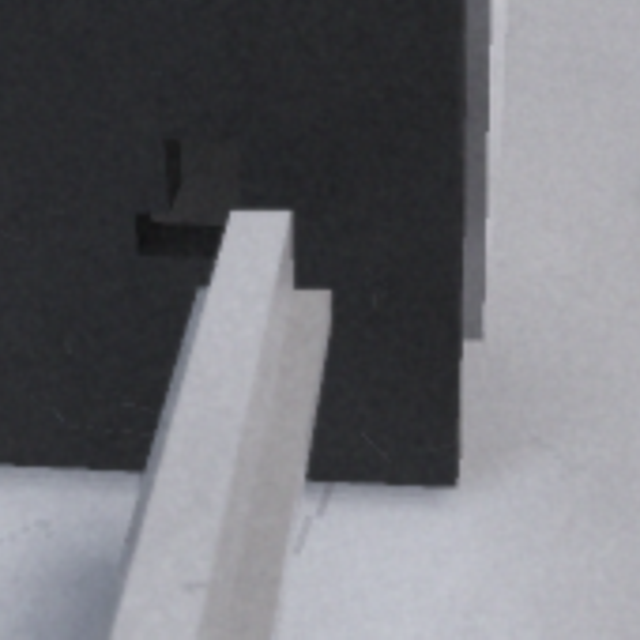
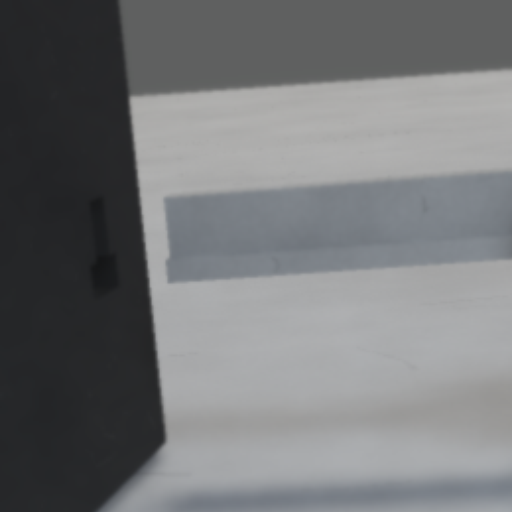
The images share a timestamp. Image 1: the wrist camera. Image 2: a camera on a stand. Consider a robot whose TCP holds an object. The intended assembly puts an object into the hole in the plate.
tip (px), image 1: (263, 265)
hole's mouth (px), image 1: (204, 200)
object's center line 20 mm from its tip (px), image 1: (212, 482)
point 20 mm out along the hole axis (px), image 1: (132, 390)
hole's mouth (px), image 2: (101, 246)
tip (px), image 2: (171, 236)
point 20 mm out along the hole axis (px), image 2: (264, 235)
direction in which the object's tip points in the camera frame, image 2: [-0.99, 0.05, 0.13]
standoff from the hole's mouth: 7.1 mm
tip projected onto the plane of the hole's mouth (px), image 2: (115, 240)
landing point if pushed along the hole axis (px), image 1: (281, 205)

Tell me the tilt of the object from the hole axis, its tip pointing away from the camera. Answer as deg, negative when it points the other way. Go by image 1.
1

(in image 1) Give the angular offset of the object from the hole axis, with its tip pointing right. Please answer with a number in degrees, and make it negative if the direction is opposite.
-2

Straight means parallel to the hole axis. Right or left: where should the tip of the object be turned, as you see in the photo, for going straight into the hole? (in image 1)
right

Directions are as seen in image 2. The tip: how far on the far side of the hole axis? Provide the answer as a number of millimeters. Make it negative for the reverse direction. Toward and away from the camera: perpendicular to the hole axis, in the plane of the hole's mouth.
6.2
